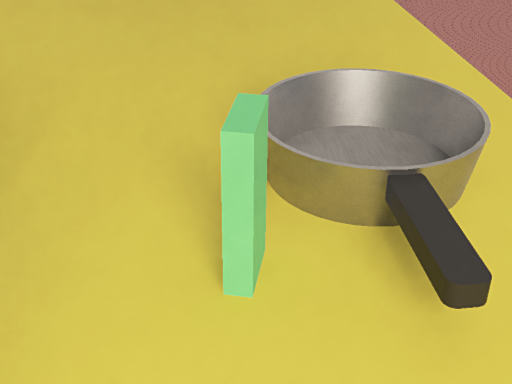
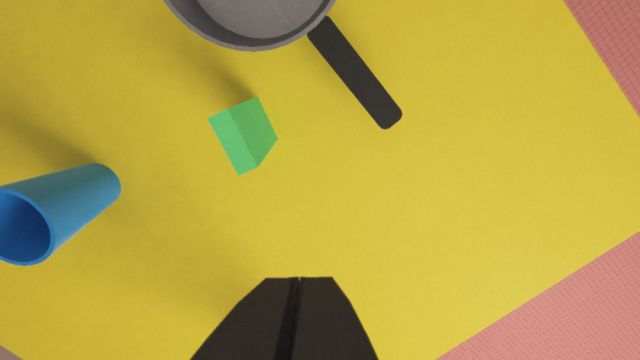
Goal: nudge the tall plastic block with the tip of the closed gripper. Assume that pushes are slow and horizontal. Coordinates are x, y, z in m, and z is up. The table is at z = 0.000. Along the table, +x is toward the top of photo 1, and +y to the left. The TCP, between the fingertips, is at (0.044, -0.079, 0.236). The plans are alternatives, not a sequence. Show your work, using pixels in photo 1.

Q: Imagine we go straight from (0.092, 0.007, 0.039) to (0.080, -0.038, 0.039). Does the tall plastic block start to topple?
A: Center of mass: (245, 196)
Path: (168, 199) to (254, 212)
The push is 0.039 m up, and the edge of the base is 0.008 m past the center of mass.
Tipping takes table friction over about 0.2, and most tables have more.
Answer: Yes.

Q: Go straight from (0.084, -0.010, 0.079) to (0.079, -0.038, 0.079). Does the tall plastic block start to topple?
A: Center of mass: (245, 196)
Path: (197, 140) to (254, 145)
The push is 0.079 m up, and the edge of the base is 0.008 m past the center of mass.
Tipping takes table friction over about 0.1, and most tables have more.
Answer: Yes.
